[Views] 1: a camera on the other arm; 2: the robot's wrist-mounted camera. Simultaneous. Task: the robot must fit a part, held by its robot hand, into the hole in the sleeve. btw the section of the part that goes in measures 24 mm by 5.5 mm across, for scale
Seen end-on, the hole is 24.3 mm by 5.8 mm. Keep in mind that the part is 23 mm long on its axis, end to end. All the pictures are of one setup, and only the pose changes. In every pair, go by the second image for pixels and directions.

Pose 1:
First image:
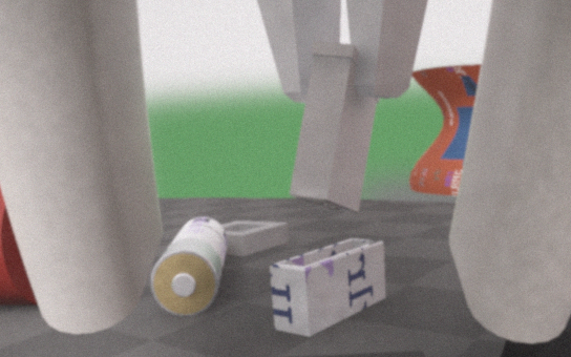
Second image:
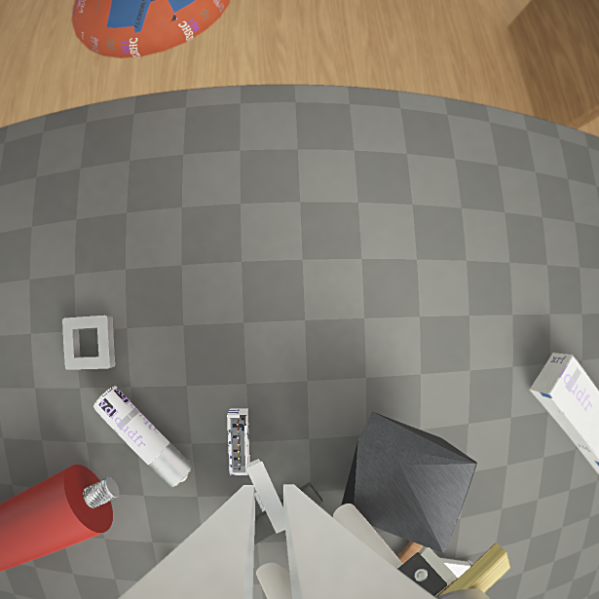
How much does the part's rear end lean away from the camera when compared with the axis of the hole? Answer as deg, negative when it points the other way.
-16
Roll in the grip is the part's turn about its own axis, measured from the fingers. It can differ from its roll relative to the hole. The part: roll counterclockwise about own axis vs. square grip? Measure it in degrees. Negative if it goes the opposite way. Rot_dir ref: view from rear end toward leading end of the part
+22
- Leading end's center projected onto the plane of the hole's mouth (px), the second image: (264, 477)
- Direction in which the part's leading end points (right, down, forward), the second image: [-0.15, 0.22, 0.96]

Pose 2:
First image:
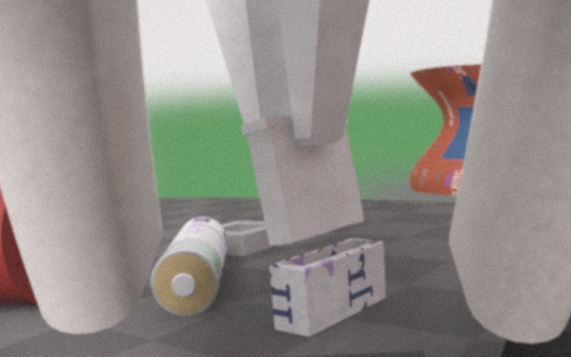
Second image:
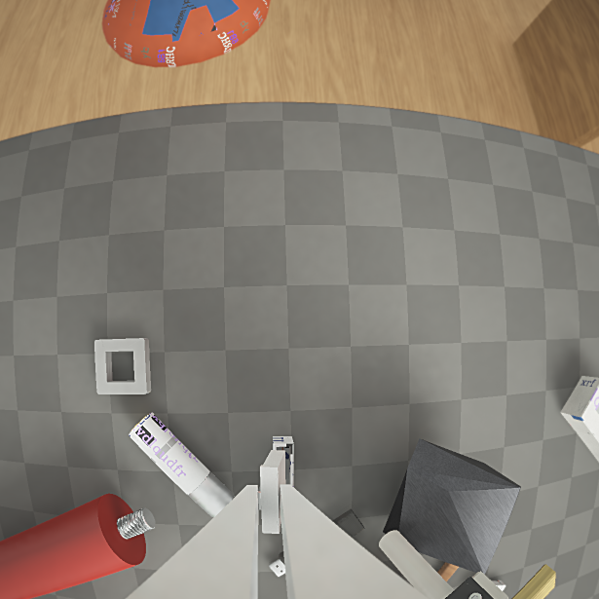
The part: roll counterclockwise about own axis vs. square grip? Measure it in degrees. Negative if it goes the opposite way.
0
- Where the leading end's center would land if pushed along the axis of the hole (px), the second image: (278, 475)
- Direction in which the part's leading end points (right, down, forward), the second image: [0.10, -0.02, 0.99]

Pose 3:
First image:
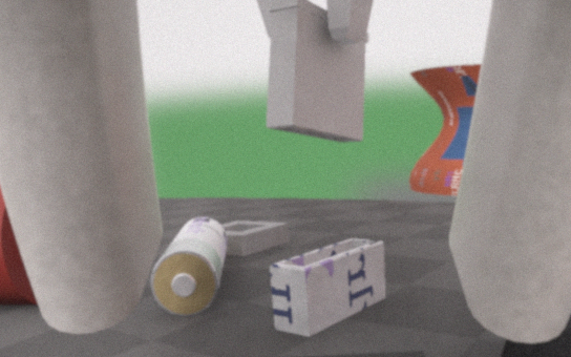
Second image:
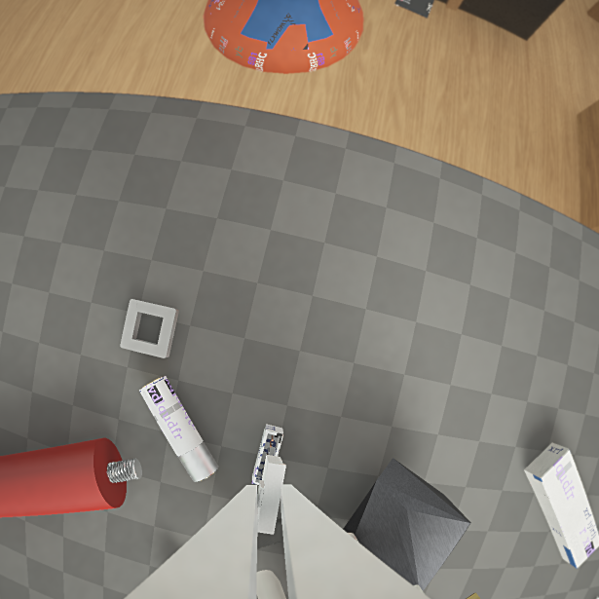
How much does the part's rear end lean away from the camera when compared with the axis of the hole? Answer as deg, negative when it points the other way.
-8
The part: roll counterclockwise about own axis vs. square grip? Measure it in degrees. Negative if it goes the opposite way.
-11
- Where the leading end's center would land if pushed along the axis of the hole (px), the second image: (267, 466)
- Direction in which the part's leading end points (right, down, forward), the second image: [-0.11, 0.13, 0.99]

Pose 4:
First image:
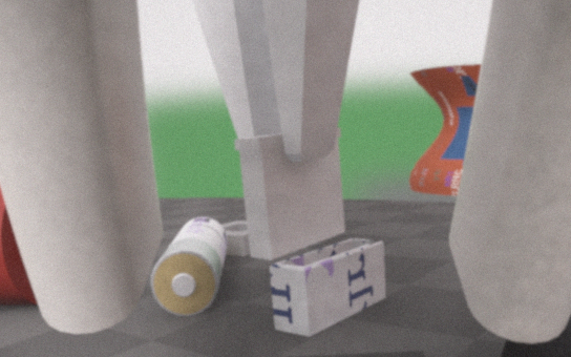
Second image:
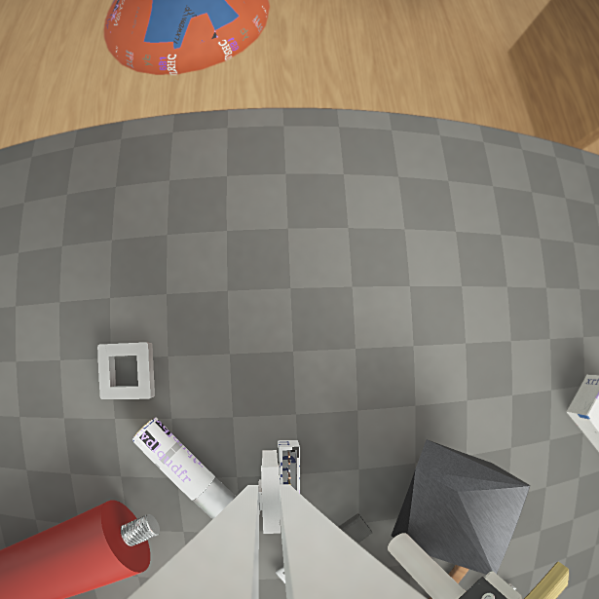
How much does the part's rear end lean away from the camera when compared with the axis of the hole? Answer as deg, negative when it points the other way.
+2
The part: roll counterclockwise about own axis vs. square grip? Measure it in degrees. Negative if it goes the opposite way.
0
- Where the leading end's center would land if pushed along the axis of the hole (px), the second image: (270, 478)
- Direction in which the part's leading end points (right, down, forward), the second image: [-0.07, -0.01, 1.00]

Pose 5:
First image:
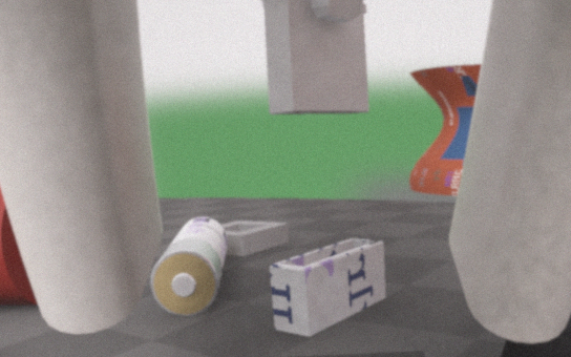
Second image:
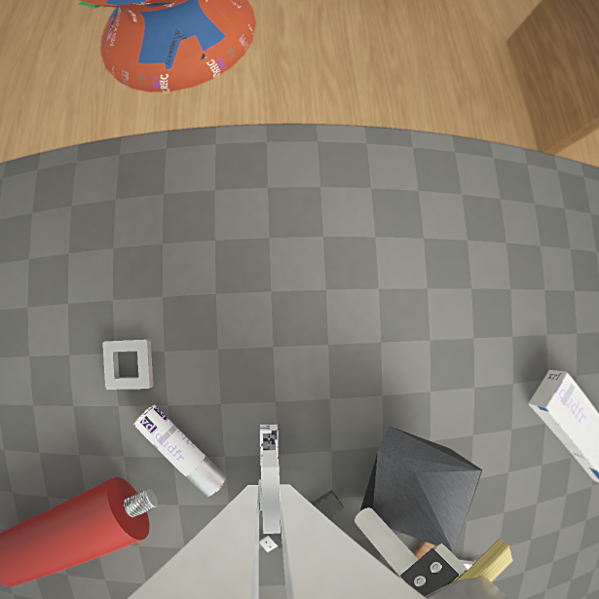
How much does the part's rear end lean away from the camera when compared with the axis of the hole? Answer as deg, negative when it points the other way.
0
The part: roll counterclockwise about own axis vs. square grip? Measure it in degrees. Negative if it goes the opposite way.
0
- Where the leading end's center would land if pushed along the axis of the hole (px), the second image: (269, 458)
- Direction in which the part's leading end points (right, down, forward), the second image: [-0.07, -0.01, 1.00]

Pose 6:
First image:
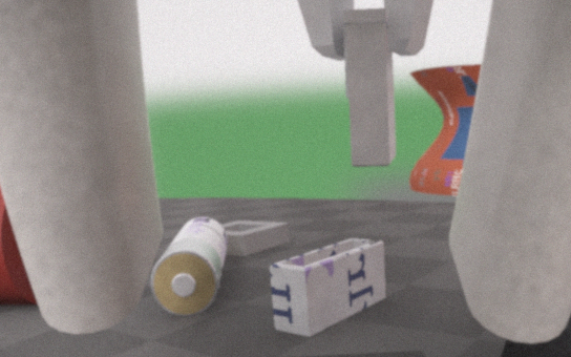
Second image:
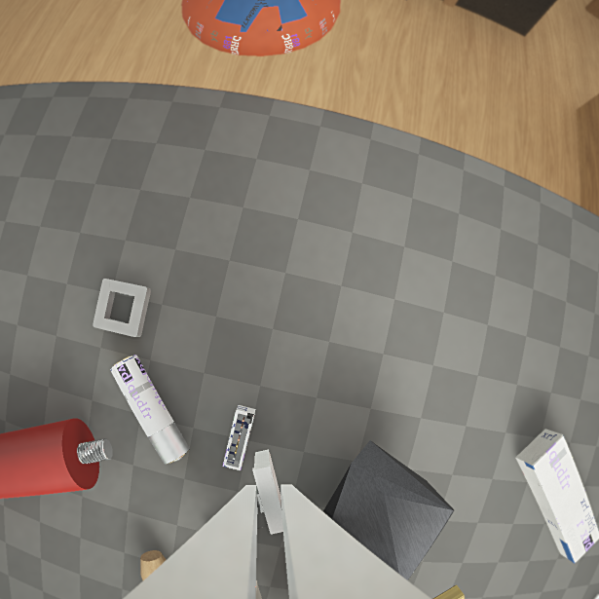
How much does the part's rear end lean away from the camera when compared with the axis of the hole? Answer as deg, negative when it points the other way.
0
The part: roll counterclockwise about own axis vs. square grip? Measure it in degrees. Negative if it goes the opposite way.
+12
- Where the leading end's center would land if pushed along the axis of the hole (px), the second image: (269, 464)
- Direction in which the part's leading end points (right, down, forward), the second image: [-0.08, -0.02, 1.00]
